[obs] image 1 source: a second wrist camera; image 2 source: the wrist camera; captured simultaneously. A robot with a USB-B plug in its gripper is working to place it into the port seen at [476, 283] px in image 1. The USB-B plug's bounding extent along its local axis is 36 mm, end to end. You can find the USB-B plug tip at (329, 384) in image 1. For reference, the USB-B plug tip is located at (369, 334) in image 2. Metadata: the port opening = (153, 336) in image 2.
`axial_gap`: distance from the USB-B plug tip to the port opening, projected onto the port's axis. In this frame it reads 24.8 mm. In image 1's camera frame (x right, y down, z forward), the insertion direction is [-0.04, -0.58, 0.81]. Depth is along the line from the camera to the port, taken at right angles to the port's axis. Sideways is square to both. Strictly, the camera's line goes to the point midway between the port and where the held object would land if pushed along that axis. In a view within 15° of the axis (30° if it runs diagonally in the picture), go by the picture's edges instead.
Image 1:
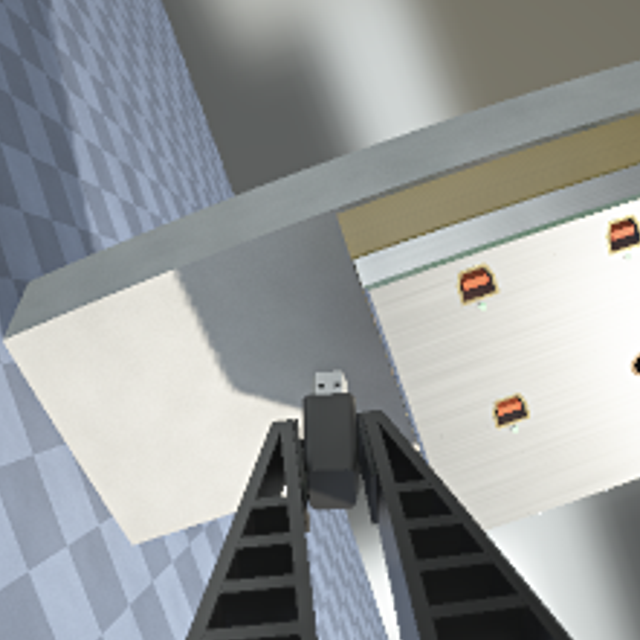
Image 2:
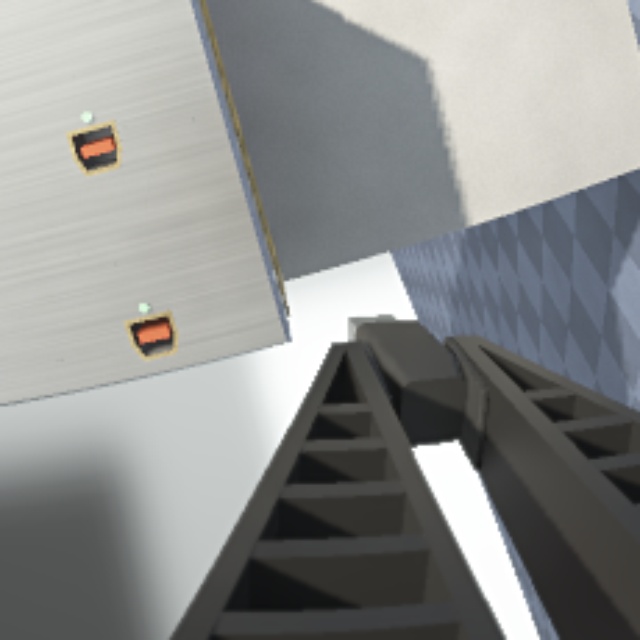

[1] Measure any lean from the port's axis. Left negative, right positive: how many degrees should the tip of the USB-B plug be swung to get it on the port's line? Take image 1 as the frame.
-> -6°
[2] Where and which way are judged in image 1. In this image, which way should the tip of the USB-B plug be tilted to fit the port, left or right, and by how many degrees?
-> Left, 6 degrees
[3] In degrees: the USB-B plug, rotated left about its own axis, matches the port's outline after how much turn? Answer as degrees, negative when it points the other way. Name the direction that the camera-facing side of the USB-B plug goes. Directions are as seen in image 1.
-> 16
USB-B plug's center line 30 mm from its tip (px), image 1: (331, 470)
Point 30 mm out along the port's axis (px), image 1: (510, 342)
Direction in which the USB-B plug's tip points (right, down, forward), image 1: [0.05, -0.62, 0.78]
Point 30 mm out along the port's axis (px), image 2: (136, 395)
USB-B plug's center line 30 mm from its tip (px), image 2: (419, 397)
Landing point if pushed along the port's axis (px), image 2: (350, 293)
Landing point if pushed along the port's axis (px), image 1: (318, 332)
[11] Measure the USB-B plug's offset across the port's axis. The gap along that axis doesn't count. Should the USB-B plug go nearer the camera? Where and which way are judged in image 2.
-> No
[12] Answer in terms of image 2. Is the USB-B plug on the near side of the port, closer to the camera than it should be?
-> Yes
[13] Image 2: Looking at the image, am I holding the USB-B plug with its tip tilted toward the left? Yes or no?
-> Yes
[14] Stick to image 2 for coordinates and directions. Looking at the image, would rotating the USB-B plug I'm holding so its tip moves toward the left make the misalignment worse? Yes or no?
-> Yes
